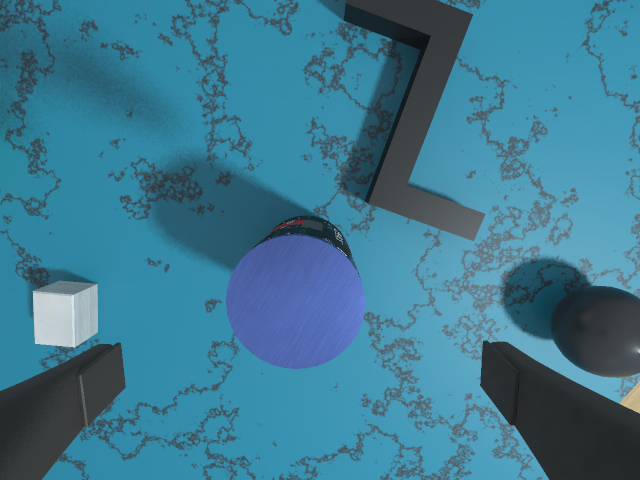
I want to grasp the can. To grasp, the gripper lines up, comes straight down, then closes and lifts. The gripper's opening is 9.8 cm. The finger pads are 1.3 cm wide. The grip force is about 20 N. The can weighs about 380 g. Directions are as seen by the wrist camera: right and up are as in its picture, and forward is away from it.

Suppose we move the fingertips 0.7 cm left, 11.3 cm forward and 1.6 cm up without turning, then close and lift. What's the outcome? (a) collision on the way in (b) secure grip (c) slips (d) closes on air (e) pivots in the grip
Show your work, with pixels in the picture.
Open fingertips: (216, 272) and (382, 270)
Their height above the table: 8.7 cm
Way in: clear.
The fingers overlap it by 2.3 cm from their tips.
Width at the pads: 7.2 cm
Once gripped, the pads press on it about 10° from head-on.
Weight: about 380 g
Center of mass: (301, 277), 1.2 cm horizontally from the middle of where it's gripped
The pads can hold that.
Answer: b

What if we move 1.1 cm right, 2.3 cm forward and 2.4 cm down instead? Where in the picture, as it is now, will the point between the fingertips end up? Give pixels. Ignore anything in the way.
(336, 412)

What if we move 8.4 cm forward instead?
(309, 307)

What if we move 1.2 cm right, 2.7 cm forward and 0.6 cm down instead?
(340, 354)

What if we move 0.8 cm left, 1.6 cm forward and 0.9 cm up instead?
(277, 317)
